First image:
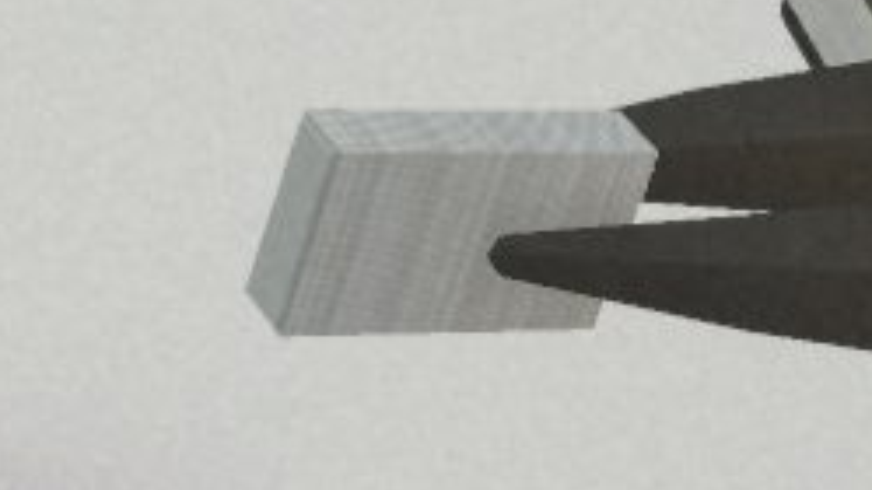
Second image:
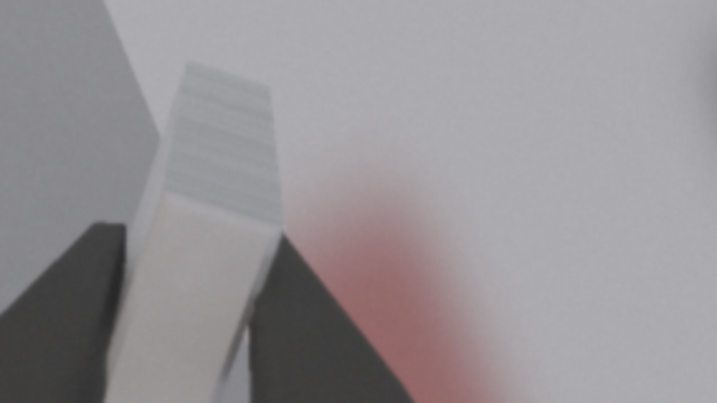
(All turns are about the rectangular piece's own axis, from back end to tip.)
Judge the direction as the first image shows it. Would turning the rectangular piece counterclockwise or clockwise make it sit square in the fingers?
clockwise
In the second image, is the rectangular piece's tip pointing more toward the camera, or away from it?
away
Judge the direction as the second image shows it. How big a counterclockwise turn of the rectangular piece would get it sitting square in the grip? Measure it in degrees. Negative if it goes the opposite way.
16
